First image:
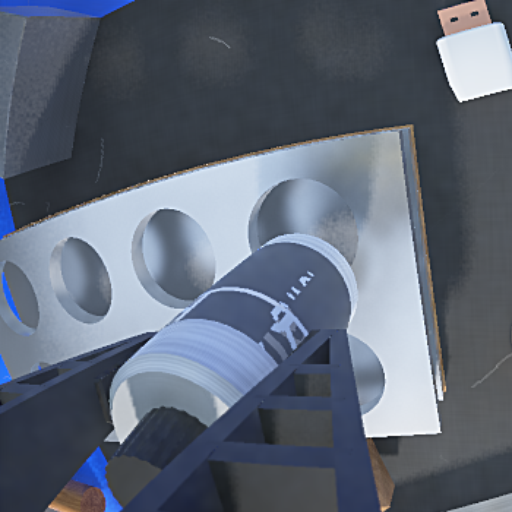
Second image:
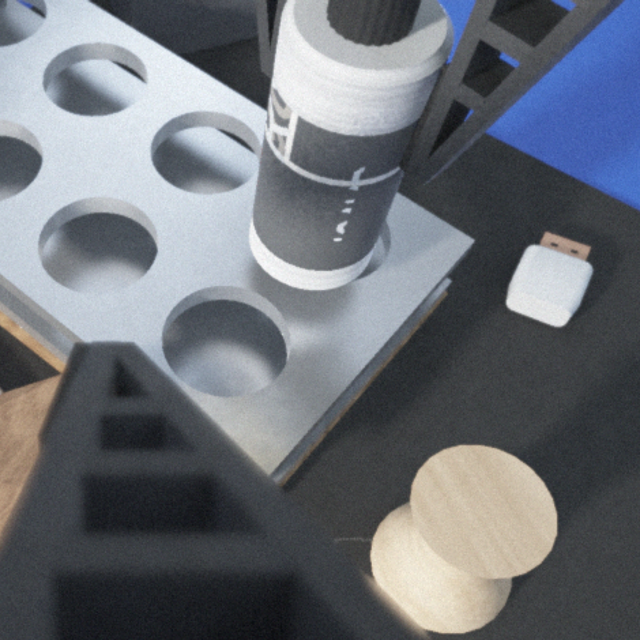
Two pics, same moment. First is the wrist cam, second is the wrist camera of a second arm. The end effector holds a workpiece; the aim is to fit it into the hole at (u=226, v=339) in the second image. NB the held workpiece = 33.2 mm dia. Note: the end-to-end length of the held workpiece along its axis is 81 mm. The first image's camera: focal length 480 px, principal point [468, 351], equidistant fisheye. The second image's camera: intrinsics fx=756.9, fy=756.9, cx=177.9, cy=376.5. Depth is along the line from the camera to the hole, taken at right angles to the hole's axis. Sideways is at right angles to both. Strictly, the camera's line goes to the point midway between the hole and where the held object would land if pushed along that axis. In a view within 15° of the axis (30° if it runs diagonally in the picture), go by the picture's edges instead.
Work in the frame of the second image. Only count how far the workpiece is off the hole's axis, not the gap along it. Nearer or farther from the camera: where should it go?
nearer

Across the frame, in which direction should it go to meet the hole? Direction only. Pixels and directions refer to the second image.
left
